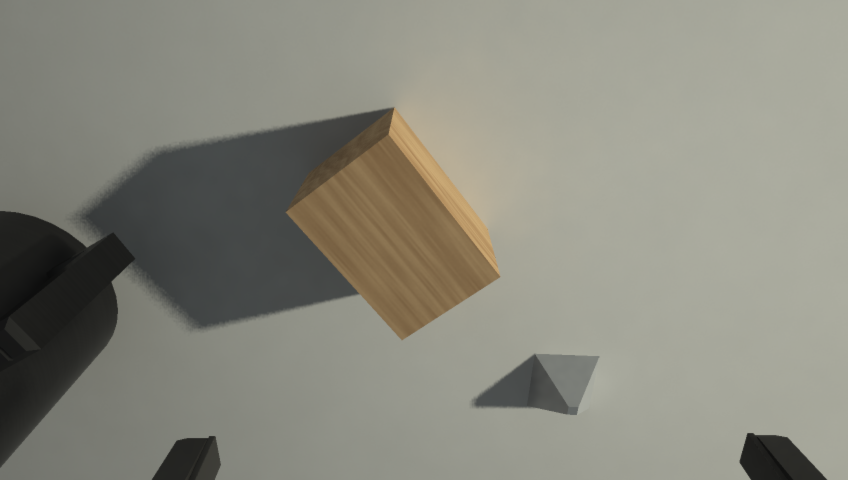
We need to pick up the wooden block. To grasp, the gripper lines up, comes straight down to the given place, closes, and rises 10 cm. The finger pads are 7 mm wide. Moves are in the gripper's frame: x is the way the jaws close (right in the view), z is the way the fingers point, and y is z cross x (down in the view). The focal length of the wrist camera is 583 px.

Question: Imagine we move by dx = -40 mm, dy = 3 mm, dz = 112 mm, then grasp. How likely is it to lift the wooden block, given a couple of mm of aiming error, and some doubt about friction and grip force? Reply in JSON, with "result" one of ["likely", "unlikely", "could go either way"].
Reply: {"result": "unlikely"}
